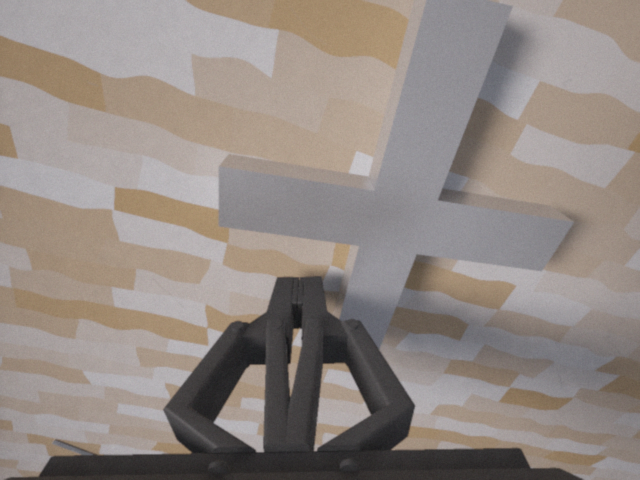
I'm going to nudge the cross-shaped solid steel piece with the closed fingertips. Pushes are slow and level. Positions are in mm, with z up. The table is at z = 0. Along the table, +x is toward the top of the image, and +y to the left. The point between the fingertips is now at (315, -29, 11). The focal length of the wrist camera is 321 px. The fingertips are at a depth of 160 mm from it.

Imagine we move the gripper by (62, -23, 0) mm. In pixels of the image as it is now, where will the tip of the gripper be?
(351, 170)

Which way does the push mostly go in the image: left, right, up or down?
up

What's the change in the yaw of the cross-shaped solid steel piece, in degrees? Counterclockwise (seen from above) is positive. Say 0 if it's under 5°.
-25
